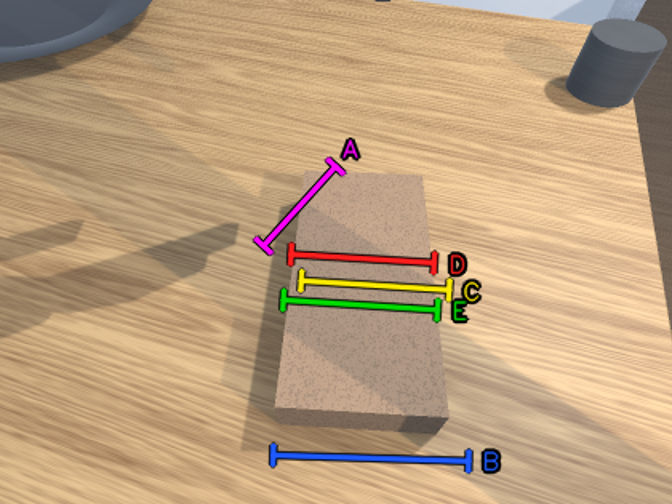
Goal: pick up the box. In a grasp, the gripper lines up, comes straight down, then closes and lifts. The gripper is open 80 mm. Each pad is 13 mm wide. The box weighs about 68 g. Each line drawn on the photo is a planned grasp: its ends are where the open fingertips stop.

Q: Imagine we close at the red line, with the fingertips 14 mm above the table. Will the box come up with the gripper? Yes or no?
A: Yes
